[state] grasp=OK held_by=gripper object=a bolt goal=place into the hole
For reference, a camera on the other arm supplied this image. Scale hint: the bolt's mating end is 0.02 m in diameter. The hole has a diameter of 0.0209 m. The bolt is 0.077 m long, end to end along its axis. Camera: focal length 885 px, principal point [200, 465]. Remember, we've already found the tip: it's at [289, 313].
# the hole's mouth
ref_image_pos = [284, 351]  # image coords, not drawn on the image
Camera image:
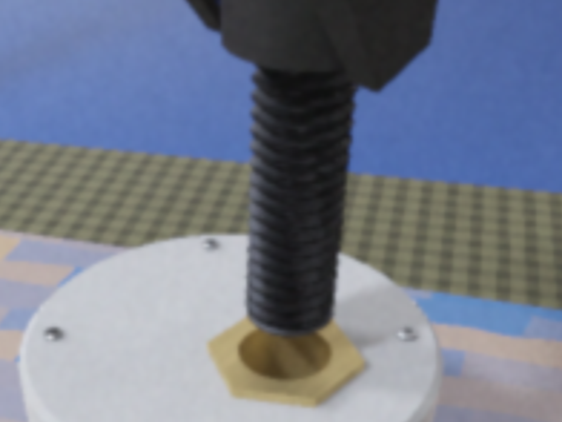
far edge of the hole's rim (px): [286, 324]
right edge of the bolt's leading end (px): [330, 315]
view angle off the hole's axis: 54 degrees
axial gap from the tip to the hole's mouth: 6.3 mm
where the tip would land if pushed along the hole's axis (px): [287, 336]
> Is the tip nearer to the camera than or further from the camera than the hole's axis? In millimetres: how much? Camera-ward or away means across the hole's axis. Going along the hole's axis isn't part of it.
further, 5.5 mm
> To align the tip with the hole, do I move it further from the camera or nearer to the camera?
nearer
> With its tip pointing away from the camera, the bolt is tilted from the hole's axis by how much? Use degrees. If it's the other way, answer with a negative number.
0
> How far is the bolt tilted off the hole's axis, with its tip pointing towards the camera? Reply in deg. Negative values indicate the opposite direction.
0
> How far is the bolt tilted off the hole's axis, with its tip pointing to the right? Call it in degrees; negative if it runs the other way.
0
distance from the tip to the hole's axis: 5.5 mm
